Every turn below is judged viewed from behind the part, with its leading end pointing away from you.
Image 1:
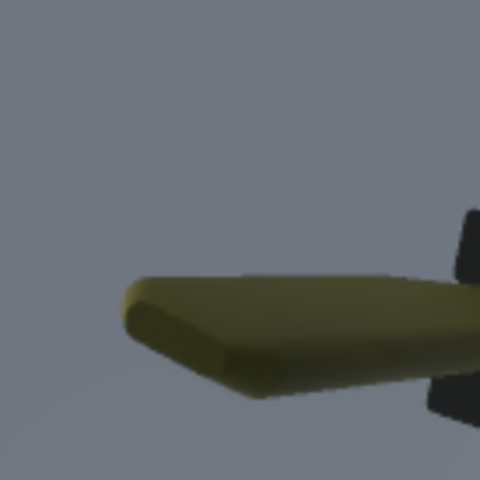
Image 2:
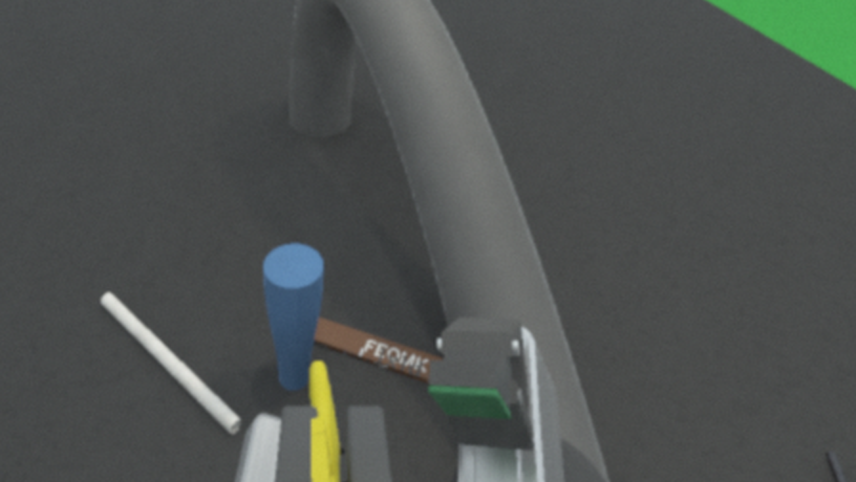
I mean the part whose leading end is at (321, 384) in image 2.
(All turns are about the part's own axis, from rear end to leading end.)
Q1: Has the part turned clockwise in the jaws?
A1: No
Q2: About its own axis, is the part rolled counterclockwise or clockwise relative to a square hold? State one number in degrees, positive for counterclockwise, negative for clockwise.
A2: 13
